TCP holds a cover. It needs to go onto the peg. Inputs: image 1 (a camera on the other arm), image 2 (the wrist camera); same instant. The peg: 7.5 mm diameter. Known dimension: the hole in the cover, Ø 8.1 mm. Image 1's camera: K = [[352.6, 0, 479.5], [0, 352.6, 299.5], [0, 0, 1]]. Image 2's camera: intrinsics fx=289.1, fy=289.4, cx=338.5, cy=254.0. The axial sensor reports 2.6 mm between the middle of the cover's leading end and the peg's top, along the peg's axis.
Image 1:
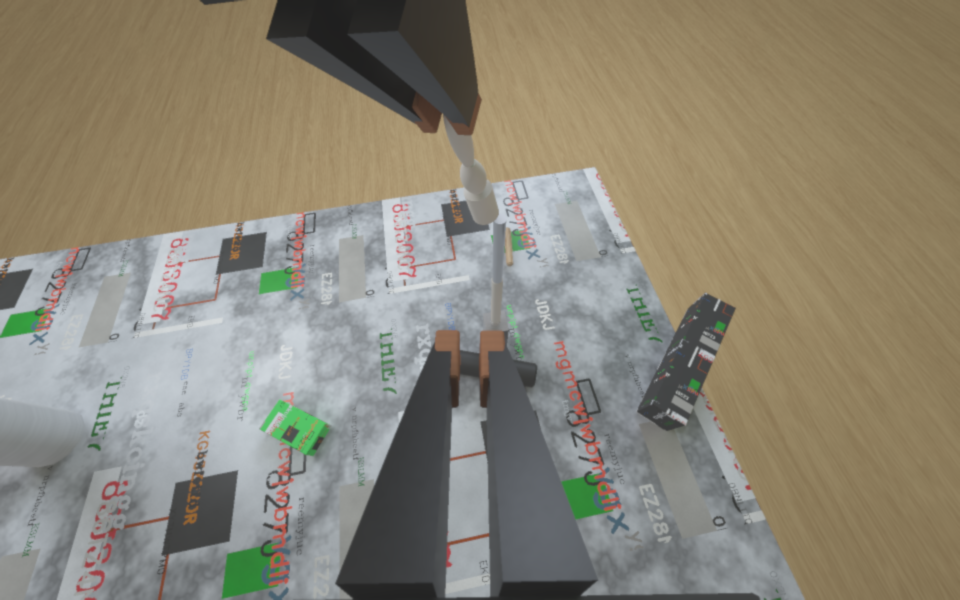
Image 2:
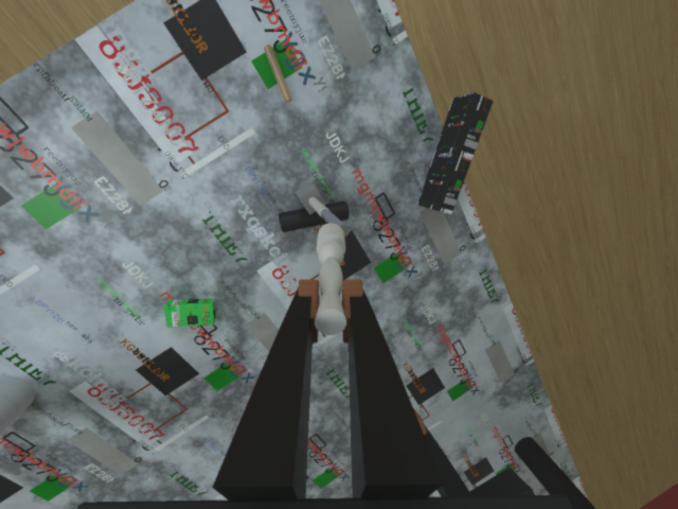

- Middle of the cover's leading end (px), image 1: [486, 214]
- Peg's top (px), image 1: [499, 218]
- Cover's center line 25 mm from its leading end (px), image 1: [475, 181]
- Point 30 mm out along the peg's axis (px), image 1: [501, 177]
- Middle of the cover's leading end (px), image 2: [331, 235]
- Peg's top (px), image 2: [343, 231]
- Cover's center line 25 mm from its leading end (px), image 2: [331, 252]
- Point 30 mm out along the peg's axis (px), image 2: [356, 244]
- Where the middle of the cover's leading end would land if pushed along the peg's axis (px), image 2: [330, 234]
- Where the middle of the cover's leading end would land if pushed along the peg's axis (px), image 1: [486, 217]

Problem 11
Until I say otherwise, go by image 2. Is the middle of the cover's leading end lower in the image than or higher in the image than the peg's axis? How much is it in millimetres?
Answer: 1.5 mm lower

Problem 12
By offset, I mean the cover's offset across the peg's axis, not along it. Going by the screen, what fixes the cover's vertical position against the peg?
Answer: Bring it higher

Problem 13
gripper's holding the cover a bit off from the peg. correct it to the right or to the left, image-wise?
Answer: to the right

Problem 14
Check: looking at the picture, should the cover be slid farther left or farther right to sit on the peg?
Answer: Farther right

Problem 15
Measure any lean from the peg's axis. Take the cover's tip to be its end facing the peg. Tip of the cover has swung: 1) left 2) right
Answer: 2

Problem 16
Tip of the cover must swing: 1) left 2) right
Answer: 1

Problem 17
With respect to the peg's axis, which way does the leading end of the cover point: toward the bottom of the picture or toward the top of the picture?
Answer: Up

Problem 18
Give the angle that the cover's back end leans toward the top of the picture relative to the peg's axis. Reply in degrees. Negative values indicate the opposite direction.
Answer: -6

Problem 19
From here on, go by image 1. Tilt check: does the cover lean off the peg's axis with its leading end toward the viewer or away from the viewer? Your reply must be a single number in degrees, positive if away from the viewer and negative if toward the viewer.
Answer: +2
